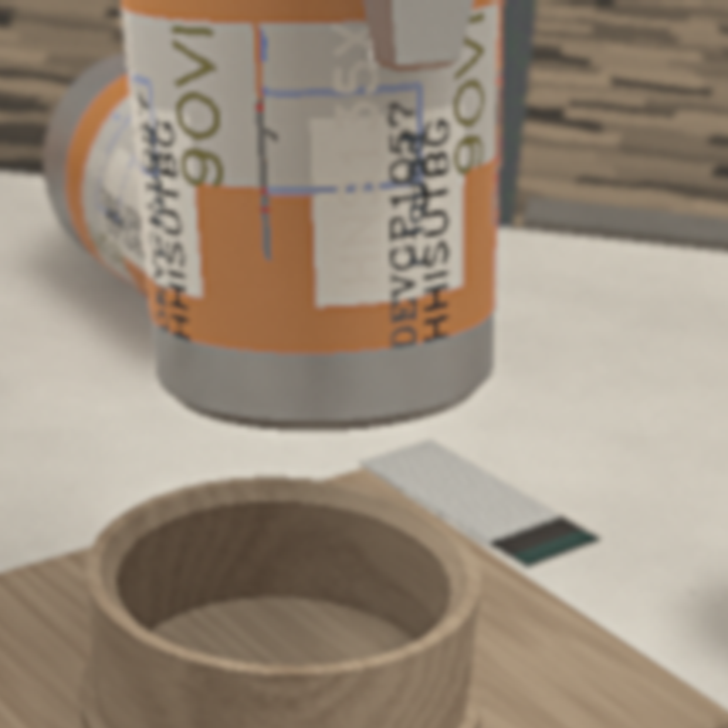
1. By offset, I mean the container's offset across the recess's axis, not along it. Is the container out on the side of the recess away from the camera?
Yes
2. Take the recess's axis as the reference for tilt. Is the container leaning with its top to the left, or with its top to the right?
Top to the left
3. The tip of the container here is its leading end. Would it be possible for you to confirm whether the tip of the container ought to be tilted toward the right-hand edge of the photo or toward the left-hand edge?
It ought to be tilted toward the left-hand edge.
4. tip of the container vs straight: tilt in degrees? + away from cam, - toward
-7°
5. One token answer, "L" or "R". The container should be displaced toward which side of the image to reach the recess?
L
